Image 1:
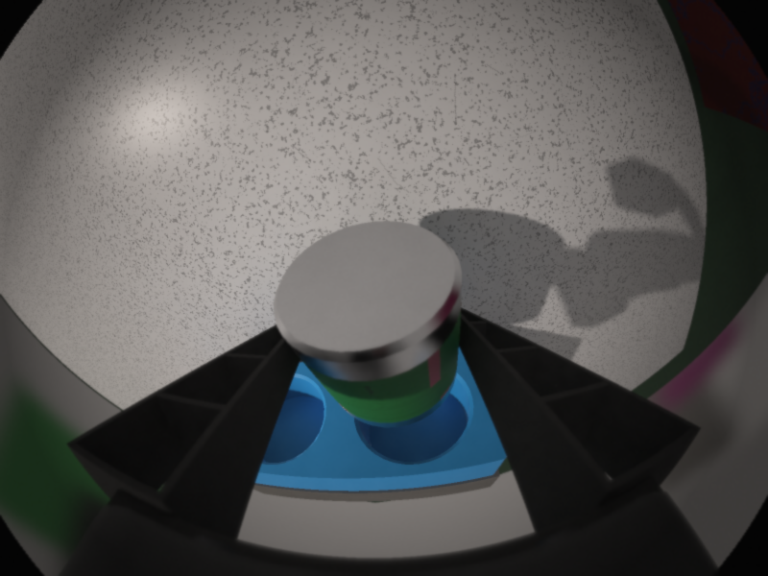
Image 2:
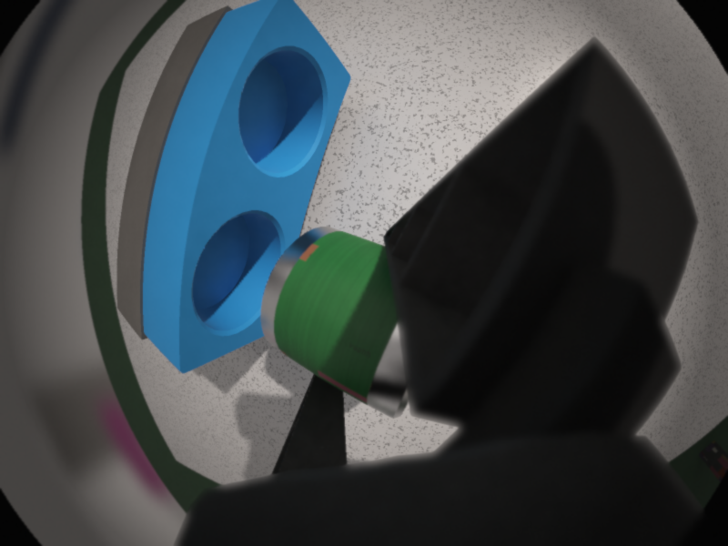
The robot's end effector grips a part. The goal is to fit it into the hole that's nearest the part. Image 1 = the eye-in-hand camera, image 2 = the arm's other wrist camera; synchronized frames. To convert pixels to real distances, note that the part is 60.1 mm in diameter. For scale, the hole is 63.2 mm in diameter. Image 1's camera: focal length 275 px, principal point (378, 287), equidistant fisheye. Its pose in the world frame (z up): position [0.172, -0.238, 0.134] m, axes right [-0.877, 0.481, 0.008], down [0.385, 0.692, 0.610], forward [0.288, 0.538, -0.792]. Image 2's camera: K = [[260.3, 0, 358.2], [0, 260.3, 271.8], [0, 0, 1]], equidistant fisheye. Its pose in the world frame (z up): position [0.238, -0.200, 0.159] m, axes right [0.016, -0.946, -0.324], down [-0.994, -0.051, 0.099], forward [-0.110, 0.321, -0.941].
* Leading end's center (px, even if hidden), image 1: (392, 367)
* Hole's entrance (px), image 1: (412, 407)
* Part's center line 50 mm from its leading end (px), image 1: (369, 297)
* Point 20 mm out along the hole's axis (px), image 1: (408, 389)
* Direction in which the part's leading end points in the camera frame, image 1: [0.20, 0.69, 0.69]
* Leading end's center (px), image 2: (307, 289)
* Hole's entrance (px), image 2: (245, 276)
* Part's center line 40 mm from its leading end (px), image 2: (385, 327)
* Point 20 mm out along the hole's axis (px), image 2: (275, 291)
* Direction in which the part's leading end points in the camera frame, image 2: [-0.85, -0.35, 0.39]
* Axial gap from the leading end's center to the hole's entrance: 33.4 mm
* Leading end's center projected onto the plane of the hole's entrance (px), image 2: (254, 265)
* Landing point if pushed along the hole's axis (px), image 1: (402, 400)
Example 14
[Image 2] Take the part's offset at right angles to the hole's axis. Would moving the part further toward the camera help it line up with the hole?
Yes
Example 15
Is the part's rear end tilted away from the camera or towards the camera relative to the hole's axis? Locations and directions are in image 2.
Towards
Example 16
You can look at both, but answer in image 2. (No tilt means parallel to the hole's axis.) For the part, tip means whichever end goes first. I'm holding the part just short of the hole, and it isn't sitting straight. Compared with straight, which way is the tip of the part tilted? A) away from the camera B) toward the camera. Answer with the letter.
A
